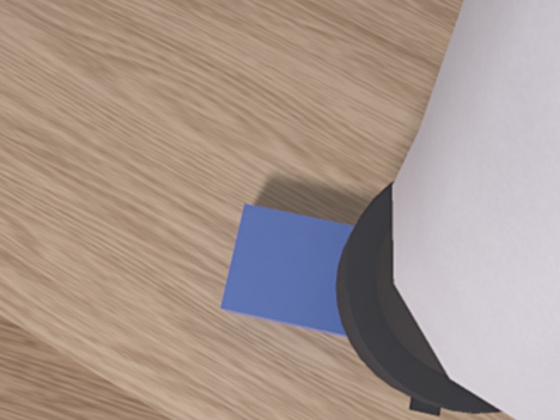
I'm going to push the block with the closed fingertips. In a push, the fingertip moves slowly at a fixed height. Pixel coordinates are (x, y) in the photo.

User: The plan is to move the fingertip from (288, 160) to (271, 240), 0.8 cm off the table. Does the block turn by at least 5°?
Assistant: Yes.
